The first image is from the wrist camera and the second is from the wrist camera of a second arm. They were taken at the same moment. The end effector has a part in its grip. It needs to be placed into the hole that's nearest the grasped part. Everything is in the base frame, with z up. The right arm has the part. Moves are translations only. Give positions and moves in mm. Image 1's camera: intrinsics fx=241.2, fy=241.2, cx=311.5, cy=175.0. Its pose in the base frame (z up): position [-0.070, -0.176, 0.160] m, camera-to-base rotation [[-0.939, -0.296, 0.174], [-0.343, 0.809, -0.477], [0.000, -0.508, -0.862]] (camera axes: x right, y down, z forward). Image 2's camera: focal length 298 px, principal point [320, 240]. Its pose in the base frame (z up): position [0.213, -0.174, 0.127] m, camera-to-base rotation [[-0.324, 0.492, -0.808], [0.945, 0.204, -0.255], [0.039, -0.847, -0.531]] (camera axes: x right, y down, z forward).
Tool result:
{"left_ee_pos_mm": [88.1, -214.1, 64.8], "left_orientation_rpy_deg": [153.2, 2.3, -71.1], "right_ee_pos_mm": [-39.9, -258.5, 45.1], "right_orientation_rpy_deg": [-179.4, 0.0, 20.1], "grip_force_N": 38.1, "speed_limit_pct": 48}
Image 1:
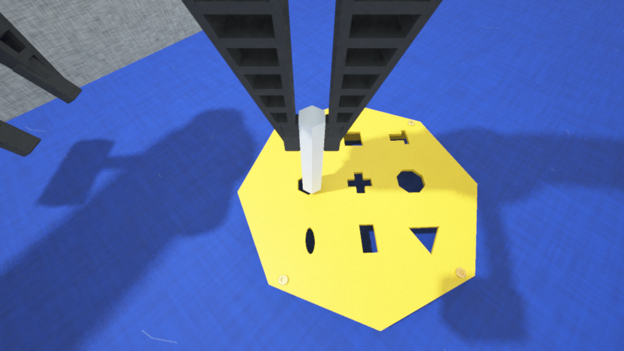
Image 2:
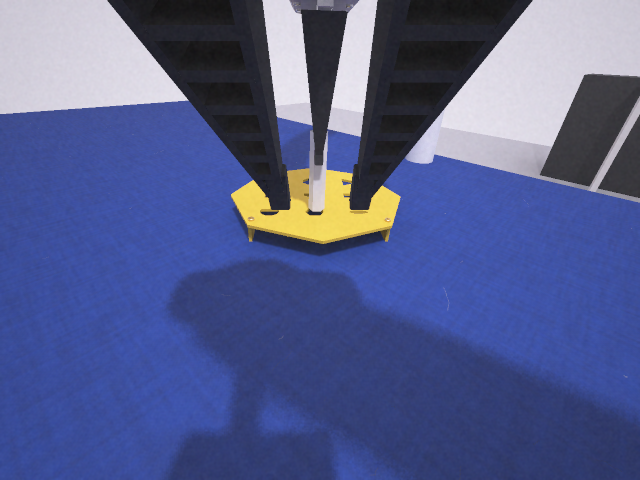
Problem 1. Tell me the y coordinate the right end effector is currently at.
-258.5
